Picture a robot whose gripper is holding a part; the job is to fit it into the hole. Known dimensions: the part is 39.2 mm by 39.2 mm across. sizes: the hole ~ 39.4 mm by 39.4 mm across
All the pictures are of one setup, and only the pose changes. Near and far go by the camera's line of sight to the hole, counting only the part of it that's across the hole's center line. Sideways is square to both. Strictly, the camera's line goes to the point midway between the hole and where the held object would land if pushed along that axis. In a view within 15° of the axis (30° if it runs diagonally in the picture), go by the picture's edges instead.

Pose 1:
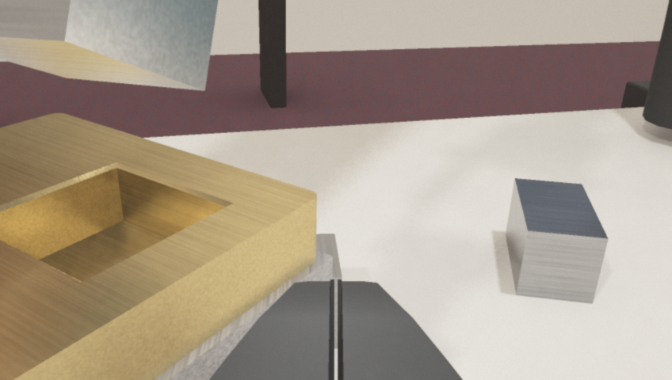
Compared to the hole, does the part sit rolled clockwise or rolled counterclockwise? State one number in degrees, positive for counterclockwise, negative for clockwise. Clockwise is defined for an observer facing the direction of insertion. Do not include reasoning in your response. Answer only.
9.5

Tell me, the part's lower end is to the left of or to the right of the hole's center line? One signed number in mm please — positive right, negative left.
-2.8

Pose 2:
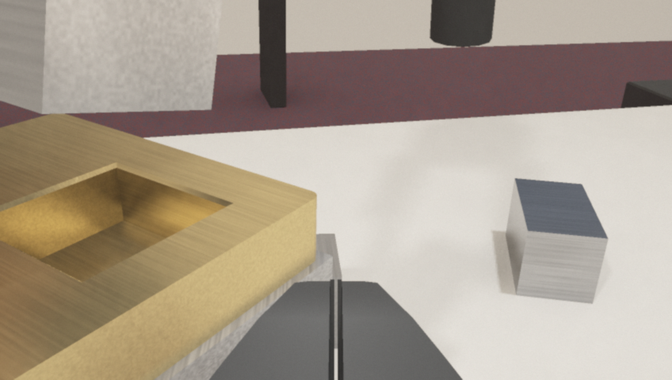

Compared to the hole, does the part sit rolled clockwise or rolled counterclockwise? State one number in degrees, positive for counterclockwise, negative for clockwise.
-0.3

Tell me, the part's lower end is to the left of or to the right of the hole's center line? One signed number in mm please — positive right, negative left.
-2.2

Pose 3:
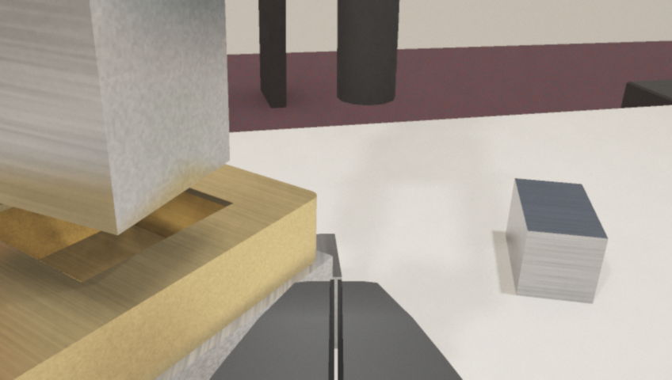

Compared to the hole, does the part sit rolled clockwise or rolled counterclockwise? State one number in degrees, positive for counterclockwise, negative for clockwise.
11.4

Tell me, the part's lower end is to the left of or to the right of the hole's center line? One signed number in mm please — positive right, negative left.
1.5

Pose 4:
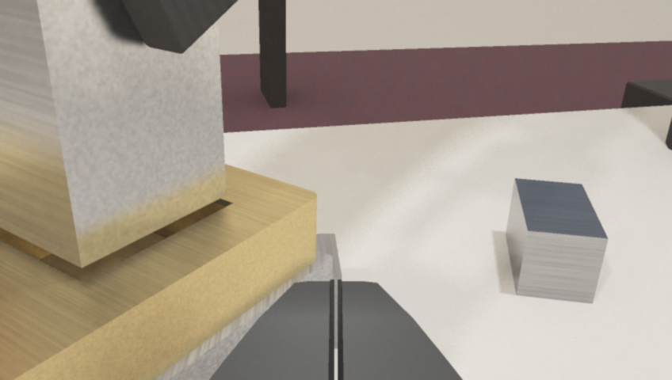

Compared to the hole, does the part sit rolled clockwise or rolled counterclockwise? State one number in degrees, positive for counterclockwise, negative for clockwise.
0.0

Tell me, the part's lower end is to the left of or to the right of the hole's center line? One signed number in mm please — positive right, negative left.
0.0

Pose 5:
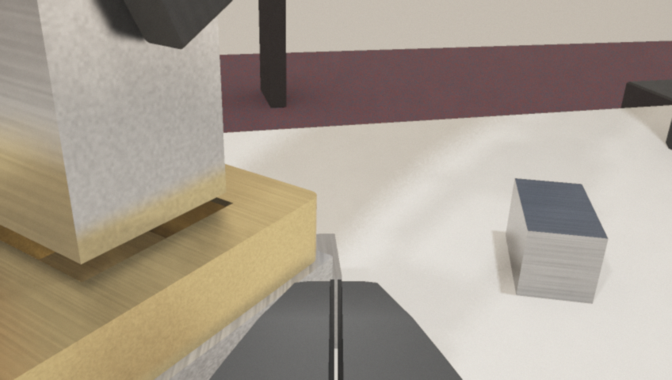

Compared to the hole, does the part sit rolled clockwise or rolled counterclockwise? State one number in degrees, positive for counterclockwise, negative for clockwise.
0.0

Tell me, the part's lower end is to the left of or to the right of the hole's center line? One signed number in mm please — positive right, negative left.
0.0

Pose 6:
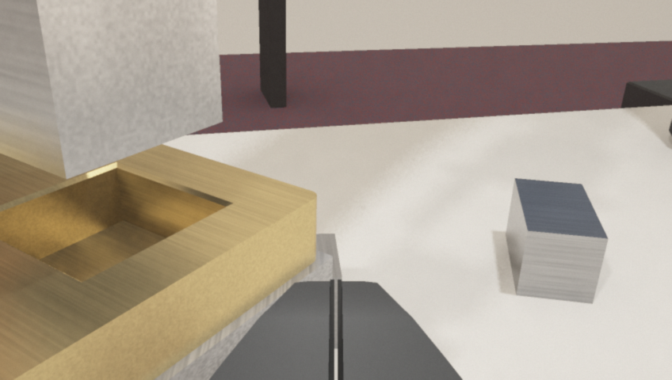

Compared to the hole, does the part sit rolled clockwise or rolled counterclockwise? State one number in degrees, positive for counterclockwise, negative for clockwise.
0.0

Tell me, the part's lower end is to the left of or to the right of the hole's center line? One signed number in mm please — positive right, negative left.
0.0

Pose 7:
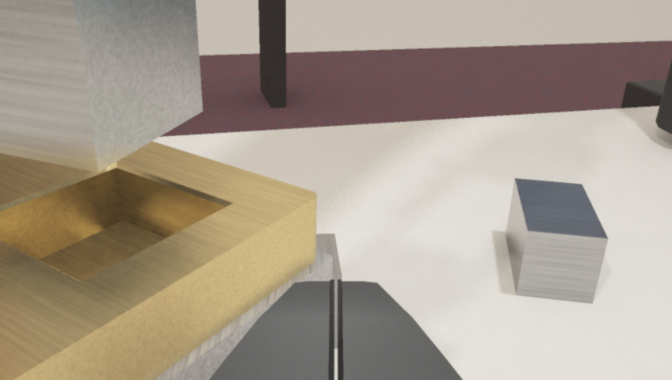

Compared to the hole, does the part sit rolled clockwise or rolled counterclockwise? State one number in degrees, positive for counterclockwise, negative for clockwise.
14.2

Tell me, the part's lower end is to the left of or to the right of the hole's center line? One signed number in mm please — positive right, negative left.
-1.5
